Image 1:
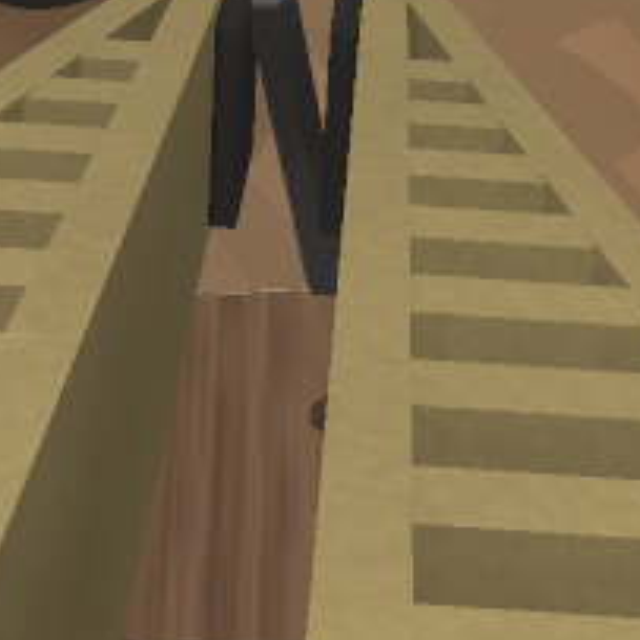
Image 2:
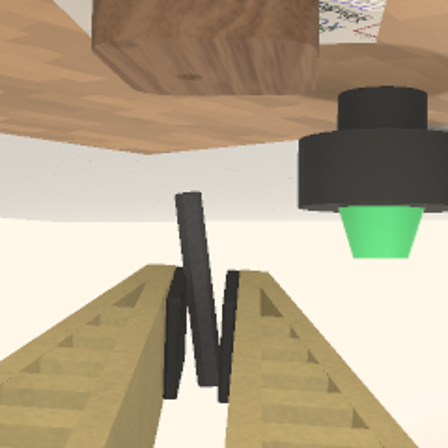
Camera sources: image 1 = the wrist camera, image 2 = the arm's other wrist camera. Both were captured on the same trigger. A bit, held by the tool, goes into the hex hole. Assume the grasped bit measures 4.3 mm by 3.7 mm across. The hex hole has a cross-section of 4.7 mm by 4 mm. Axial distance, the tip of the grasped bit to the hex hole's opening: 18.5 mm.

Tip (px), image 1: [329, 281]
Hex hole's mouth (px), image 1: [332, 414]
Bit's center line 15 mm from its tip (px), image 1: [302, 150]
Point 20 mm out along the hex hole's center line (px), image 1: [329, 268]
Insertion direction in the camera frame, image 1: [0.00, 0.81, 0.59]
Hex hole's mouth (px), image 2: [189, 77]
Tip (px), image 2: [187, 192]
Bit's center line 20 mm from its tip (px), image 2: [202, 316]
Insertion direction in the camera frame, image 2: [0.02, -1.00, 0.02]
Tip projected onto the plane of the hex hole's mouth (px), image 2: [189, 76]
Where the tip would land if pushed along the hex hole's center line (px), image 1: [332, 416]
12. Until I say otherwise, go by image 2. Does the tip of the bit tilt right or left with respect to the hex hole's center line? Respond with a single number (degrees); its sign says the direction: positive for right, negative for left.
-8
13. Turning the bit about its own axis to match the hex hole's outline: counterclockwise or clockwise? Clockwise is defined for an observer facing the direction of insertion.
Clockwise
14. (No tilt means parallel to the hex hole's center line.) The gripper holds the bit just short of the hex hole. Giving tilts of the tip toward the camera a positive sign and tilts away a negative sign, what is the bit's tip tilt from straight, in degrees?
+2°
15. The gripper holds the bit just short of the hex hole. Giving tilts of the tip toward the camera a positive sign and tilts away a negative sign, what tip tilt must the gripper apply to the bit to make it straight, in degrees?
-2°
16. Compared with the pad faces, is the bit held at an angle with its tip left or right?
Left
